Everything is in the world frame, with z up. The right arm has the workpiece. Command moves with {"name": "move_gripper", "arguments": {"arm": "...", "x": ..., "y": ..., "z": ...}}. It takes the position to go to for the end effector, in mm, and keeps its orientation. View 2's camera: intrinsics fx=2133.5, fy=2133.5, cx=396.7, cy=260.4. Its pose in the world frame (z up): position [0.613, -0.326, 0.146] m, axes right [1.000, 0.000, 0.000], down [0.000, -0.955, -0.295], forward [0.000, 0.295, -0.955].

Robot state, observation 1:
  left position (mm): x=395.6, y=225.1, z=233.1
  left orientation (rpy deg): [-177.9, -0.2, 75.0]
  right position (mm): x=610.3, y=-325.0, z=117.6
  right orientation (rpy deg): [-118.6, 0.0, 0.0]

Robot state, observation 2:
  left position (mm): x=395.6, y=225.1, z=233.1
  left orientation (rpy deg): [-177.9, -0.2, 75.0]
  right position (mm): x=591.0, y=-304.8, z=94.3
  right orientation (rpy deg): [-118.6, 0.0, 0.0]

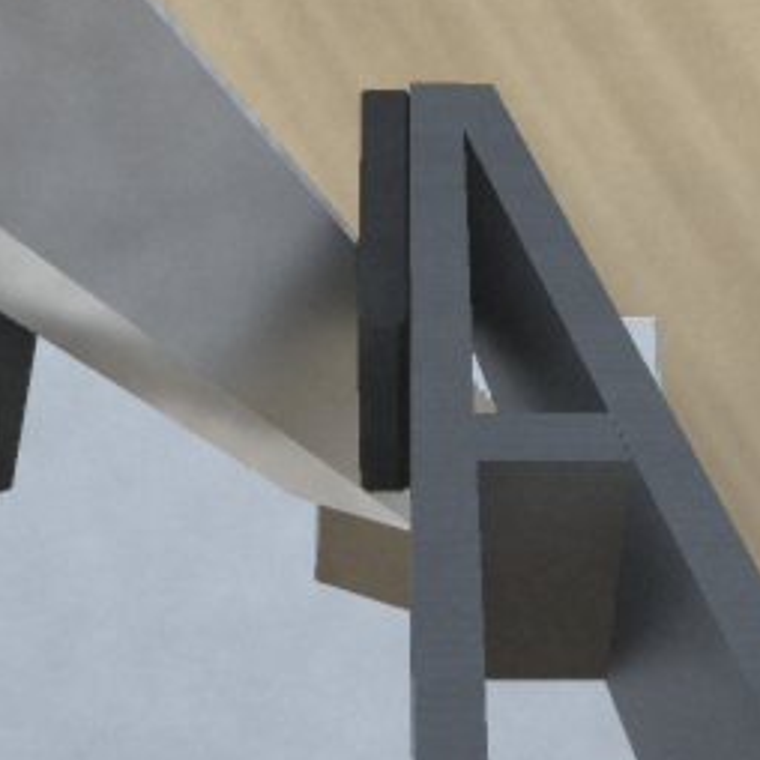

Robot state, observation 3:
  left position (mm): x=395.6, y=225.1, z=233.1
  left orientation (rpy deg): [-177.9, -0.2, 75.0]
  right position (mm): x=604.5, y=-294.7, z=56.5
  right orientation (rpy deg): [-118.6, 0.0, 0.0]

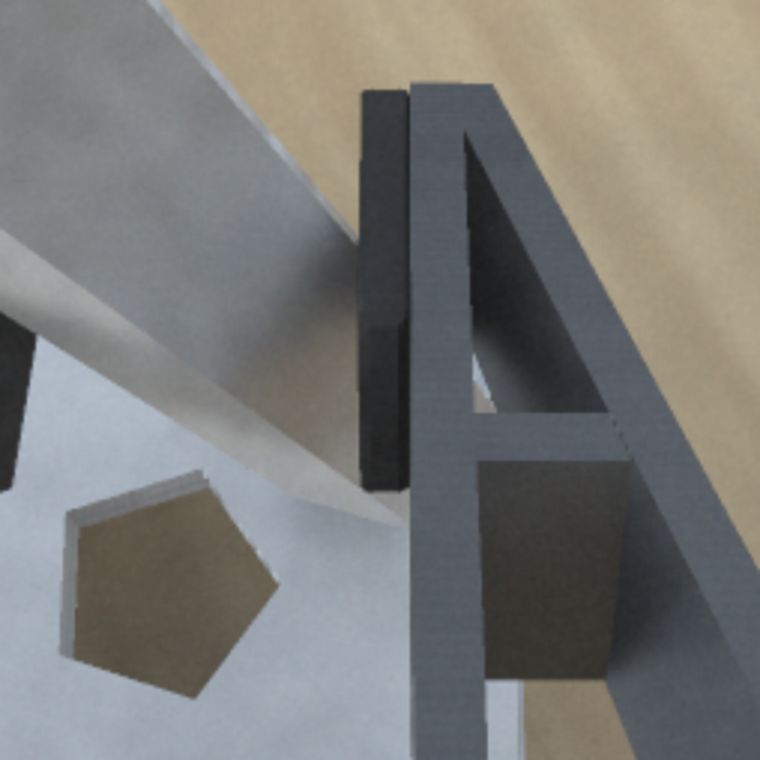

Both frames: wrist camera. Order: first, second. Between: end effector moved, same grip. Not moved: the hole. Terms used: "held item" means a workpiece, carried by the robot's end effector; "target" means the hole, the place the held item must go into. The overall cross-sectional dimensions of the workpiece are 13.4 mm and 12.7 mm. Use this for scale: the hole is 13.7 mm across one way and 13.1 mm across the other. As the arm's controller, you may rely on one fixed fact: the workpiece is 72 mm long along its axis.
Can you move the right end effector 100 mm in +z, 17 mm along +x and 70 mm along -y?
{"name": "move_gripper", "arguments": {"arm": "right", "x": 621.5, "y": -364.7, "z": 156.5}}
